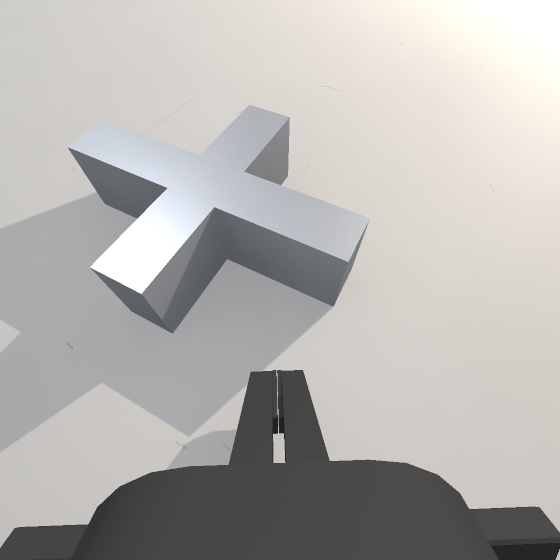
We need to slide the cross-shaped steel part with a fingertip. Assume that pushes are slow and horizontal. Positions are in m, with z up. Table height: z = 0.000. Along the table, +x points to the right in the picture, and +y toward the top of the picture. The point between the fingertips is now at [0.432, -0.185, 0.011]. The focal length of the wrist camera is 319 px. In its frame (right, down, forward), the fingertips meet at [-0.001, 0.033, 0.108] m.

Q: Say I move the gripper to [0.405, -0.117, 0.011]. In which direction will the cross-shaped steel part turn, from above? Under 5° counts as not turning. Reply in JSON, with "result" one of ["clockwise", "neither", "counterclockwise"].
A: {"result": "neither"}
